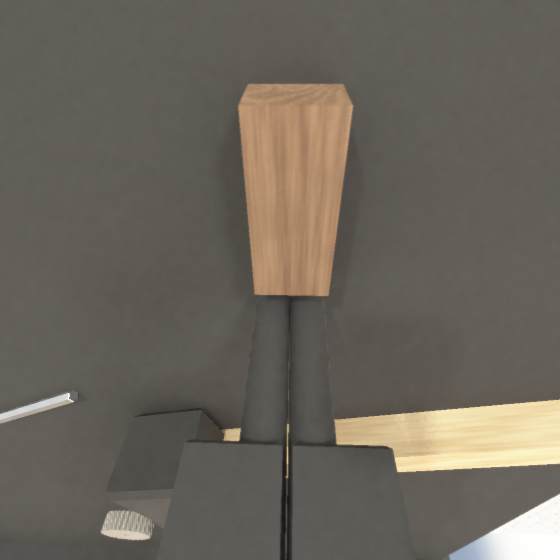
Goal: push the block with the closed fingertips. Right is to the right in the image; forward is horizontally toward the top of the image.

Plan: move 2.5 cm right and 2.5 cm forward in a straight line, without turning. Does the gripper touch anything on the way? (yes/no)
yes
